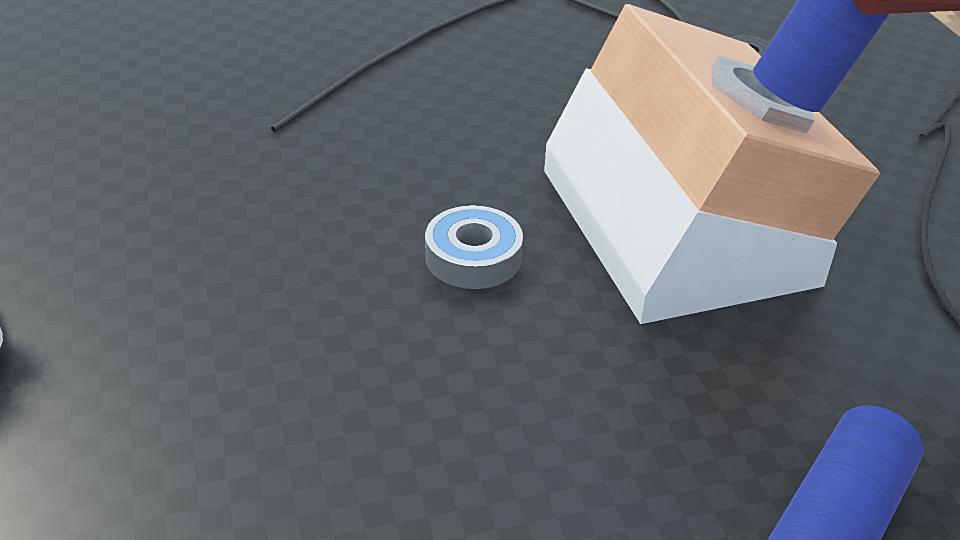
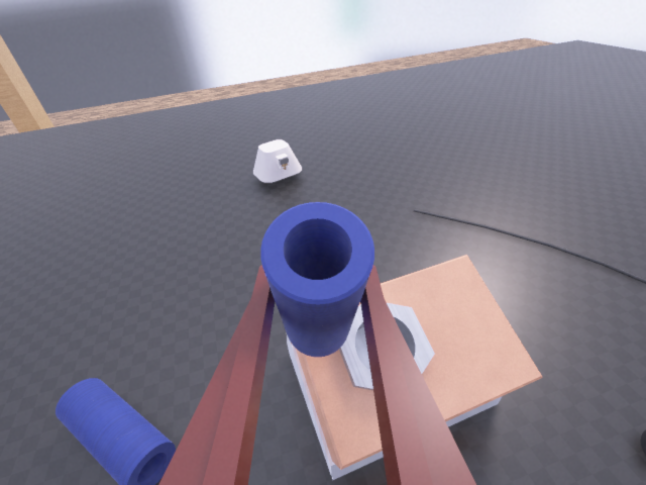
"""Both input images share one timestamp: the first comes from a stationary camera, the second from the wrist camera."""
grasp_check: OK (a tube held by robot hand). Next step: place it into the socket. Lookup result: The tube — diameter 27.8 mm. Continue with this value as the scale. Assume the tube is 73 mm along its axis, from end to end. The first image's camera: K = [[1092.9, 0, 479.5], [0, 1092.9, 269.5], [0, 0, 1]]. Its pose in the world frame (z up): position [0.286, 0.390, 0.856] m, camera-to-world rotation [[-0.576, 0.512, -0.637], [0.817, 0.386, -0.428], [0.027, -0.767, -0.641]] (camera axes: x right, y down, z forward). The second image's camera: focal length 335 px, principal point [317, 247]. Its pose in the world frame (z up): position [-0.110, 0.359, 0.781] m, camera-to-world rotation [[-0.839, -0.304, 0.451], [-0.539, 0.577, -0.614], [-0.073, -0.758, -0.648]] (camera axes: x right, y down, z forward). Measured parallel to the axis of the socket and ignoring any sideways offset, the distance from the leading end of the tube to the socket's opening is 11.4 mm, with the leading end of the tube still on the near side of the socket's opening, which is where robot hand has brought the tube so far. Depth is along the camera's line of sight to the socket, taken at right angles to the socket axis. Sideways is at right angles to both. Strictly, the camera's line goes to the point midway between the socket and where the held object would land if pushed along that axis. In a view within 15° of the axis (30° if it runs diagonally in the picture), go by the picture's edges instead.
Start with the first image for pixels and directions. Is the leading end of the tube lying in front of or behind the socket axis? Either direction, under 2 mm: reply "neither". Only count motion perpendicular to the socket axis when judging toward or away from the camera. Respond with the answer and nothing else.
In front
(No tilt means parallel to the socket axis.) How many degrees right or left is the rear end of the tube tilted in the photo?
1.8° right.
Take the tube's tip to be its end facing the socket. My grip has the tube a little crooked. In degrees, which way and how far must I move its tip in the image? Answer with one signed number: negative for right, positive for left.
-1.8°
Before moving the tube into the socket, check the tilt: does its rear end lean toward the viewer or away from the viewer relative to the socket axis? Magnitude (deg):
Toward, 3.6°
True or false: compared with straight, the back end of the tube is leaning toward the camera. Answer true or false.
true
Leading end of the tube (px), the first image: [787, 88]
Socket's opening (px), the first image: [765, 87]
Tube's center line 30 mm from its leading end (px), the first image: [837, 15]
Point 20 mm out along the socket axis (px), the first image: [794, 41]
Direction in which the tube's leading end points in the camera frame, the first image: [-0.41, 0.73, 0.55]
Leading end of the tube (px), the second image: [317, 324]
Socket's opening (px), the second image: [385, 344]
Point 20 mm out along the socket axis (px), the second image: [397, 334]
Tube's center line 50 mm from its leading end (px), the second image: [317, 282]
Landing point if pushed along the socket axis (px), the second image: [316, 330]
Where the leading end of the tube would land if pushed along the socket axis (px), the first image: [770, 115]
